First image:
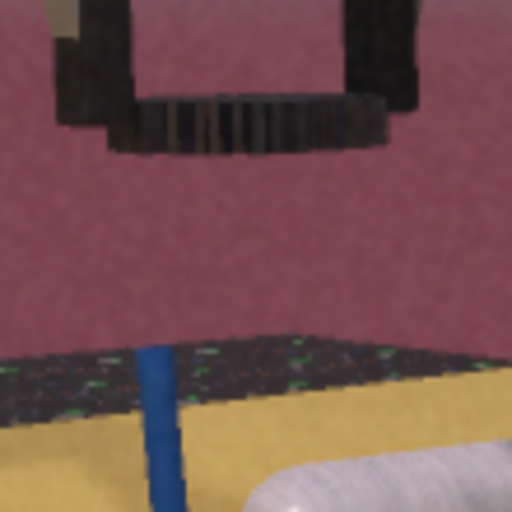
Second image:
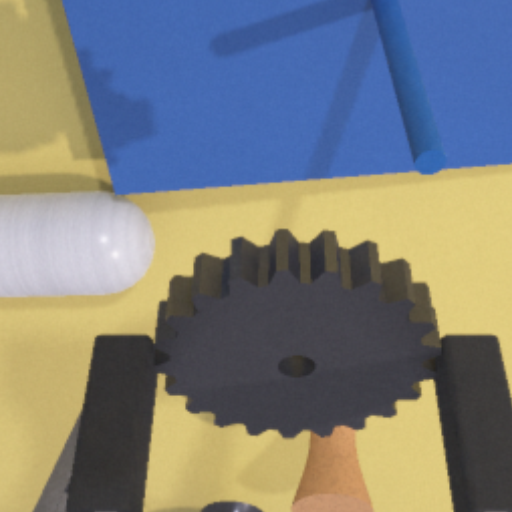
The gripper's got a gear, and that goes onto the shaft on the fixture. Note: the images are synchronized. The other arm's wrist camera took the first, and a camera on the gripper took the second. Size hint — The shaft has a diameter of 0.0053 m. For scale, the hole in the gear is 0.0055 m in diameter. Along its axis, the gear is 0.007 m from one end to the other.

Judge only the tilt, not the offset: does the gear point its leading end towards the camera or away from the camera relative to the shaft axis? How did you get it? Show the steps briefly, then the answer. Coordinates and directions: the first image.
If it were straight, the gear would be seen about 85° from end-on
It's seen about 87° from end-on
Its tail end leans 87 - 85 = 2° away from the camera, so its leading end points towards the camera
=> Towards
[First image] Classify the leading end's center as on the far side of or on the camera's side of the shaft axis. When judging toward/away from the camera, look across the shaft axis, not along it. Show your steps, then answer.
The first image: leading end at (248, 147), shaft at (154, 350)
The second image: leading end at (295, 327), shaft at (430, 162)
Let g be the gap along the axis, d the offset away from the first image's camera, and s the offset to the right in the first image
s ≈ 16.1 mm
In the first image it looks 29.0 mm out along the axis: 0.98 g + 0.18 d = 29.0
In the second image it looks -25.8 mm across the axis (right is positive): -0.78 d - 0.62 s = -25.8
Solving: g = 25.9 mm, d = 20.3 mm
=> Far side
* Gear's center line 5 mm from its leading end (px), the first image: (247, 113)
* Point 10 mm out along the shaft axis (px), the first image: (148, 281)
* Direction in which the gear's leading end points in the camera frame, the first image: [0.01, 0.99, 0.14]
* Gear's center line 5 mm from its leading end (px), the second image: (296, 353)
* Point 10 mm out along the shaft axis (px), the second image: (442, 204)
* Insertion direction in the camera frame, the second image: [-0.06, -0.79, 0.61]
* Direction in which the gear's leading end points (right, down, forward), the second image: [0.00, -0.79, 0.61]
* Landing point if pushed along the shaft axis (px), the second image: (283, 210)
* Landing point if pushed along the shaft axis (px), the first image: (262, 317)
